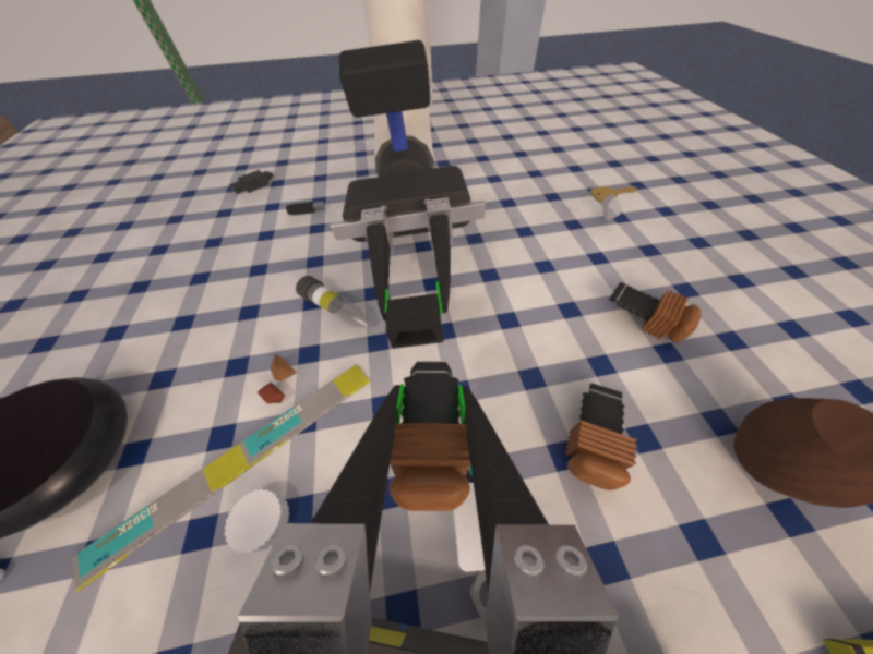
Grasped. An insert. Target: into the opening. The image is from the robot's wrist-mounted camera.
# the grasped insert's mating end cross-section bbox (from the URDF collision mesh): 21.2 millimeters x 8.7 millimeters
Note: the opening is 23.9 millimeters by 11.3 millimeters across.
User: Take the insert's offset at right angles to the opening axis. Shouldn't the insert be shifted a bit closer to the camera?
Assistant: No
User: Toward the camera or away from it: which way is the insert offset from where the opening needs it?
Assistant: Toward
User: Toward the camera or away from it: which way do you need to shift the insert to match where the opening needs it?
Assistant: Away
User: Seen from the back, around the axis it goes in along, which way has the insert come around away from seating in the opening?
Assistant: Clockwise
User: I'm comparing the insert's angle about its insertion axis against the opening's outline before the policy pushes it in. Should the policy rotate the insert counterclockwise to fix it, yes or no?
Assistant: Yes.
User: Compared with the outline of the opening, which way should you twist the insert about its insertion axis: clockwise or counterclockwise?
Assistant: Twist it counterclockwise.
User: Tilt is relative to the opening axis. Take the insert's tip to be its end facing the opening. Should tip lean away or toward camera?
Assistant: away
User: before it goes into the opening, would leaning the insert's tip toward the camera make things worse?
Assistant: yes
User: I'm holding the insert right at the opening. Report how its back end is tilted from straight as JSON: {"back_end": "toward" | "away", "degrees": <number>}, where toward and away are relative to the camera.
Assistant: {"back_end": "away", "degrees": 4}
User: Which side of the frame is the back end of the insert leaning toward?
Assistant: Left
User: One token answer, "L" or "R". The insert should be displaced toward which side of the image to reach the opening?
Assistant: L
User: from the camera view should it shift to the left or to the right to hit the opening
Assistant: to the left
